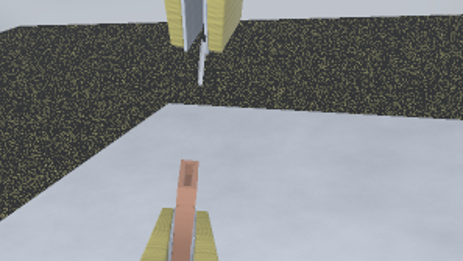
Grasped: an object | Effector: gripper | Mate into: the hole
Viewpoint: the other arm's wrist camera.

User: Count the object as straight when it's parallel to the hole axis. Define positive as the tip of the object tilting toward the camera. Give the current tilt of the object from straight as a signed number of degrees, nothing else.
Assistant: 6

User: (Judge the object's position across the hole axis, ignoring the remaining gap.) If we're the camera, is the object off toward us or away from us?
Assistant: away from us

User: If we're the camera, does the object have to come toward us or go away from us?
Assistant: toward us
